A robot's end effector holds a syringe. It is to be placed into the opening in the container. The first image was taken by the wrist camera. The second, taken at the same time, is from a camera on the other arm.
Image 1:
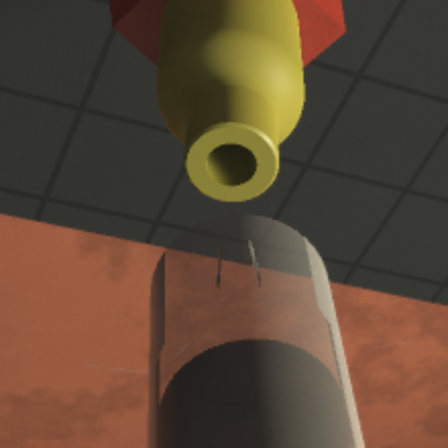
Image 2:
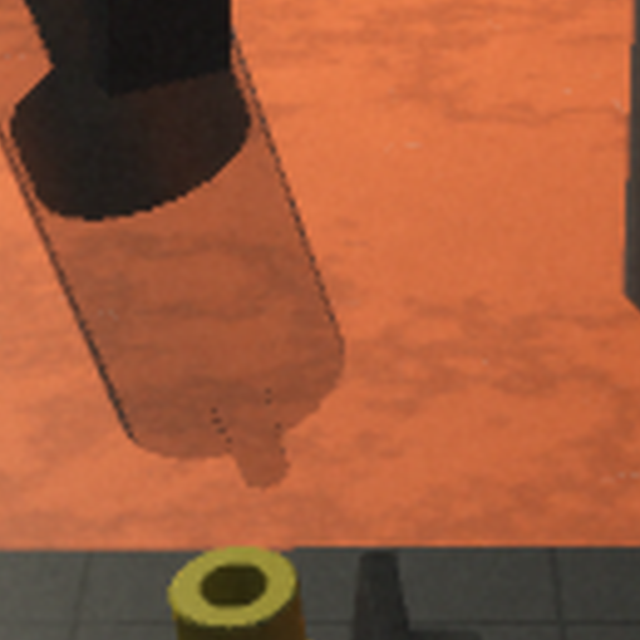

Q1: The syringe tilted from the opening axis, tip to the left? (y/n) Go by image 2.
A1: No
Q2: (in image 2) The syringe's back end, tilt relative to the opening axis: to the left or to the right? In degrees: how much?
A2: 11° left
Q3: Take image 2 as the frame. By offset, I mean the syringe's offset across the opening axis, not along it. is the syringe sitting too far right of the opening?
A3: yes
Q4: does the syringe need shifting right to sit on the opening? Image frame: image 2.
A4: no
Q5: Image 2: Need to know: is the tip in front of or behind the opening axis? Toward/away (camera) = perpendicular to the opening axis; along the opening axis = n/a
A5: Behind
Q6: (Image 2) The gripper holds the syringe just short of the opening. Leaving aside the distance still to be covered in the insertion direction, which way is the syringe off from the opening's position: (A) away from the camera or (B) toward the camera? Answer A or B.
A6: A
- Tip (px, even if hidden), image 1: (235, 250)
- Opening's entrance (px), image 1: (231, 165)
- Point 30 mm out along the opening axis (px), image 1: (233, 313)
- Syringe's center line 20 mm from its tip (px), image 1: (243, 330)
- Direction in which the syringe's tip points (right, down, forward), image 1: [-0.11, -0.56, 0.82]
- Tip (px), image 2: (267, 473)
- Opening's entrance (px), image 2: (233, 585)
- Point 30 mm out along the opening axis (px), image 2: (194, 333)
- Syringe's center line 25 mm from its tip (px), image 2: (185, 265)
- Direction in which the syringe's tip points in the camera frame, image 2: [0.33, 0.74, 0.59]
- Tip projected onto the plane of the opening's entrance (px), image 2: (280, 566)
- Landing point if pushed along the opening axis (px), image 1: (235, 196)
